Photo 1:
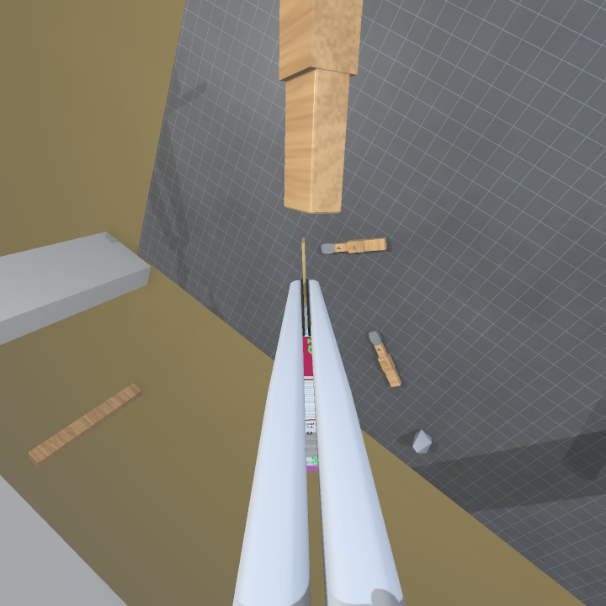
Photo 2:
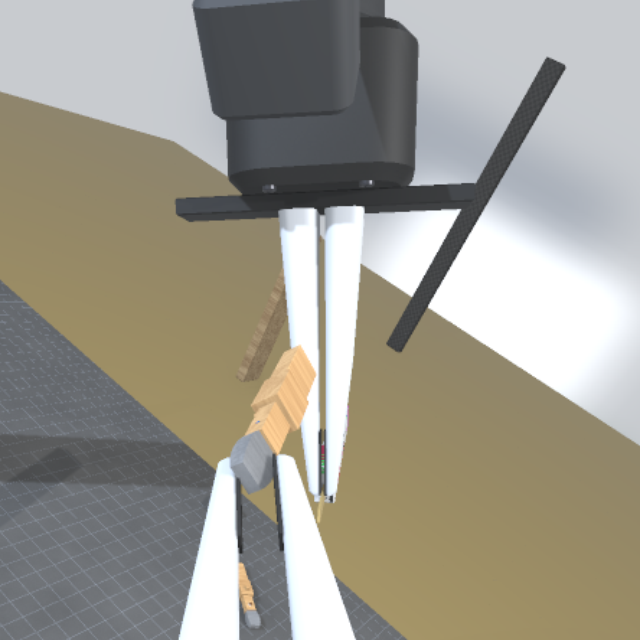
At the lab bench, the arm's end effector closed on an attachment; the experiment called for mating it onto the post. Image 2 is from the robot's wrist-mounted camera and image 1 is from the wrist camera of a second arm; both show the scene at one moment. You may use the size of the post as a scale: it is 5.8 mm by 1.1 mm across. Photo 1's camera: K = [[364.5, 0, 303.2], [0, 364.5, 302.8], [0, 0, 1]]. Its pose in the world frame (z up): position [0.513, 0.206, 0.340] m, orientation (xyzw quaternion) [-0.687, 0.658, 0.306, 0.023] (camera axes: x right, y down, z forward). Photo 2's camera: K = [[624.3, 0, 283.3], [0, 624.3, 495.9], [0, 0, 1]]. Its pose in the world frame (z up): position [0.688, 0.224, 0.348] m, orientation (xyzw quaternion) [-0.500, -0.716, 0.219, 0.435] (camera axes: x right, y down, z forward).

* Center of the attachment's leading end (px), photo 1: x=311, y=210
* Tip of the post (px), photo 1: x=303, y=240
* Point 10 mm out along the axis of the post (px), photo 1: x=302, y=214
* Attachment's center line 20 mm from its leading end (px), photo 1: x=316, y=83
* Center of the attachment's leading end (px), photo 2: x=300, y=363
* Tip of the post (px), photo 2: x=318, y=515
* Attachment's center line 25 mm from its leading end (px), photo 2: x=284, y=397
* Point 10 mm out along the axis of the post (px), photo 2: x=316, y=527
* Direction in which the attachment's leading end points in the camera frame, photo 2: [0.20, -0.56, 0.81]
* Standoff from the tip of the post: 30.8 mm
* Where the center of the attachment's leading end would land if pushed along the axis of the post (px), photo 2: x=311, y=343
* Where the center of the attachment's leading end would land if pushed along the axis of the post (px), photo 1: x=314, y=346
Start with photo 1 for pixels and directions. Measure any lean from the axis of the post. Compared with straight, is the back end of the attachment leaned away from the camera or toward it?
Away from the camera
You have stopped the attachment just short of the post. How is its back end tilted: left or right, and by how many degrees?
Right, 4°
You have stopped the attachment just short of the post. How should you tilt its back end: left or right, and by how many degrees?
Left, 4°
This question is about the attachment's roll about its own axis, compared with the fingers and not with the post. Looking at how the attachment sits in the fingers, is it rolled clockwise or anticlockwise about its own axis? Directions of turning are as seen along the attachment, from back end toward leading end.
Anticlockwise
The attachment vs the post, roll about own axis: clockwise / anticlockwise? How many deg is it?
Anticlockwise, 28°
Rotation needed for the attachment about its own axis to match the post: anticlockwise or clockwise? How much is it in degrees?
Clockwise, 28°
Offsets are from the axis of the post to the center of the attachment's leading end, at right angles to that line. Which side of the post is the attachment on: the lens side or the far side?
the lens side
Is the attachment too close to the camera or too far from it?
Too close
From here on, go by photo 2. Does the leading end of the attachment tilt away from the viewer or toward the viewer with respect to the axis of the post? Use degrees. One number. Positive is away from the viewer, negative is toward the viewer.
-10
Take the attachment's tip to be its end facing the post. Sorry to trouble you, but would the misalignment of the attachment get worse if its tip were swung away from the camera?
No
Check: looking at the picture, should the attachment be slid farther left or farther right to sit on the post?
Farther right
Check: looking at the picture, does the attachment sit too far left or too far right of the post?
Too far left
